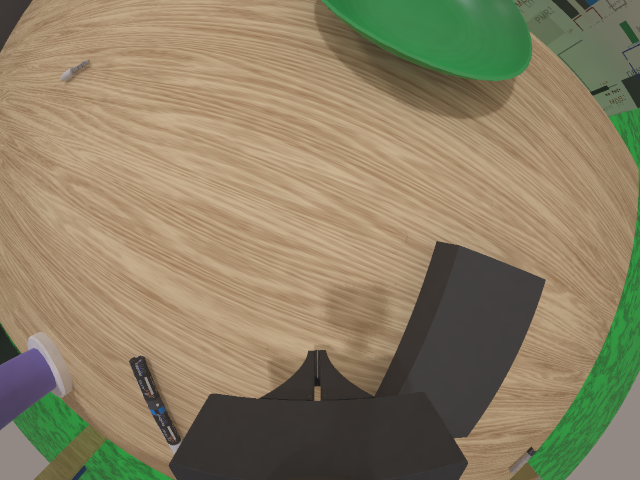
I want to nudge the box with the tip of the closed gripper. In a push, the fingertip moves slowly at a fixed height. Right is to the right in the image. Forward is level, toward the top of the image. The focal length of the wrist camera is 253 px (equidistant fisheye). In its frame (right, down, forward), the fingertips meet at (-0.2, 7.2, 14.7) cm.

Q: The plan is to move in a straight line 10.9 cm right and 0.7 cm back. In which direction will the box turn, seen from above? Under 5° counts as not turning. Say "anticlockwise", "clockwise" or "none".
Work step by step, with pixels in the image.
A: The push goes from (317, 354) to (469, 348).
In the image, it goes mostly right.
The center of mass is at (460, 355). Projected to the push's height, it's at (464, 359).
The push's line passes above the center of mass.
Pushing right, above the center of mass, turns it clockwise.
Answer: clockwise
